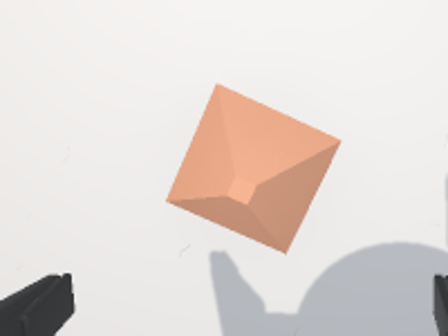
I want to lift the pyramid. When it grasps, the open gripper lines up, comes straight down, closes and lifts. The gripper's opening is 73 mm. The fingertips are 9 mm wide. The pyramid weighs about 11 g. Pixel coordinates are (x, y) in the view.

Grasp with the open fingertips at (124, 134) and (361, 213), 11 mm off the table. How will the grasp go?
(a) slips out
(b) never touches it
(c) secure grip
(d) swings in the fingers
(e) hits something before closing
a
